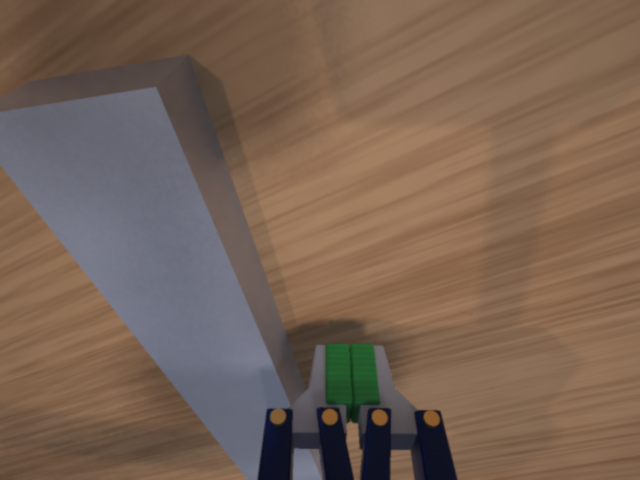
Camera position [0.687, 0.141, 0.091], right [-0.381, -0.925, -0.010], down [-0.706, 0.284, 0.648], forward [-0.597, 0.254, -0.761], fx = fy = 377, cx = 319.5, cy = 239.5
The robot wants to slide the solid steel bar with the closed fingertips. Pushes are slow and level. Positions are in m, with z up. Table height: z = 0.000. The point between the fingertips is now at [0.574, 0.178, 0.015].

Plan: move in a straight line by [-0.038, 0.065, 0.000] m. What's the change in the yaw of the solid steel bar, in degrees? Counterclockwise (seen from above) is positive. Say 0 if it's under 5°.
-20

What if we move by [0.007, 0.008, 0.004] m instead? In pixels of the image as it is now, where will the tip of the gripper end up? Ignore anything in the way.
[321, 358]

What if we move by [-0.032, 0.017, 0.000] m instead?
[336, 403]

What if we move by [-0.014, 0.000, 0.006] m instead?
[361, 388]

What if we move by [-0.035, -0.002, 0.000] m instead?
[380, 398]
